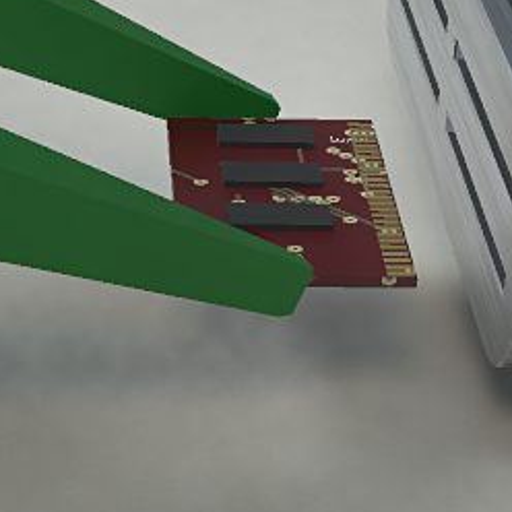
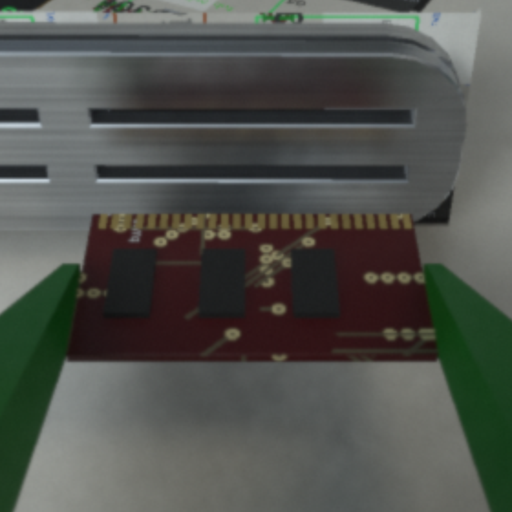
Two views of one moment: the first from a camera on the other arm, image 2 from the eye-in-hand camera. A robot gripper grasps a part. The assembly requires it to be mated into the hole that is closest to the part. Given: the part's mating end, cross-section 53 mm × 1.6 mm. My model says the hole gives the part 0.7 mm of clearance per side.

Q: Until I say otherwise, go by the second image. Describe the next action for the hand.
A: It's lined up and straight, so guide it straight in.

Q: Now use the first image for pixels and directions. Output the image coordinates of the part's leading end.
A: (393, 198)

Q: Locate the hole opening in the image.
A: (472, 198)

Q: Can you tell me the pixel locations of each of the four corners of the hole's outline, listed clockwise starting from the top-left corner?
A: (447, 113), (505, 275), (502, 295), (445, 132)

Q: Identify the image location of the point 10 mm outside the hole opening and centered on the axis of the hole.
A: (403, 197)

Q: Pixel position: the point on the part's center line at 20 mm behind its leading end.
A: (254, 196)

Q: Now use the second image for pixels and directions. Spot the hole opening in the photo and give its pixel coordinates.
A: (252, 173)

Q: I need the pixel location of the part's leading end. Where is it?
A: (252, 216)

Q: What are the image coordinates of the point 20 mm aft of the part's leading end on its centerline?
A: (252, 301)

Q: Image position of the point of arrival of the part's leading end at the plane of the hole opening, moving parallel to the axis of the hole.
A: (252, 174)

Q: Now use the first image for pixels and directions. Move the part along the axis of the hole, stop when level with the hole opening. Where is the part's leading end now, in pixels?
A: (472, 199)
